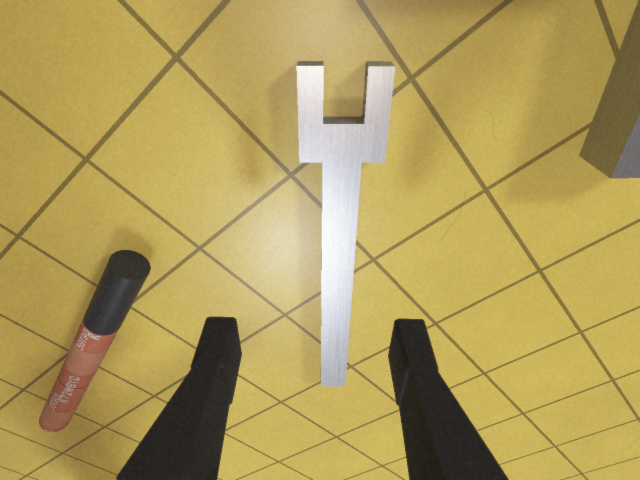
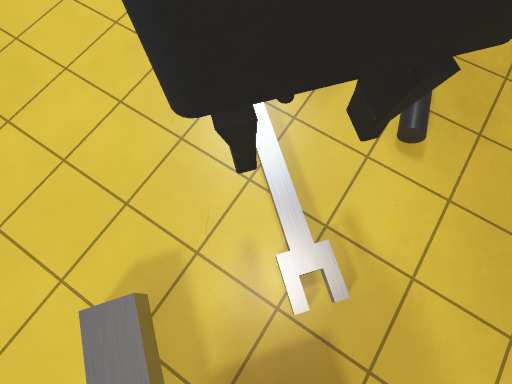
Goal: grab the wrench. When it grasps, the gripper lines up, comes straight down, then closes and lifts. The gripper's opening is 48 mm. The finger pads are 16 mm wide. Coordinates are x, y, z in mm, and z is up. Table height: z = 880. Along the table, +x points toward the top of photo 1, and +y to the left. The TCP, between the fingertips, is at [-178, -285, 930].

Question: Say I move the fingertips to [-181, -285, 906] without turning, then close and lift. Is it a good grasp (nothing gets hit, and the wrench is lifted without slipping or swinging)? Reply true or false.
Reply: false
